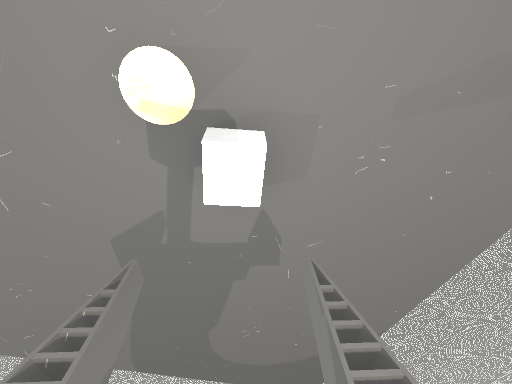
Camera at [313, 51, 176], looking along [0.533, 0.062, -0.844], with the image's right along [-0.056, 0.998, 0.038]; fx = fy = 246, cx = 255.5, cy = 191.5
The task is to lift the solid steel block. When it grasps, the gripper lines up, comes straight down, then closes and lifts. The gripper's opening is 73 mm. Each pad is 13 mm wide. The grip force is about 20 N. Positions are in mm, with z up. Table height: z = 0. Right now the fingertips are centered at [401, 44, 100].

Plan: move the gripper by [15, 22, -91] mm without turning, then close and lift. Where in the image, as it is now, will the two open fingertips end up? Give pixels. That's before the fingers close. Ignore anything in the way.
[214, 190] and [305, 189]

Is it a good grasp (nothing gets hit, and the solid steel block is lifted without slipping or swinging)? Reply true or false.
false
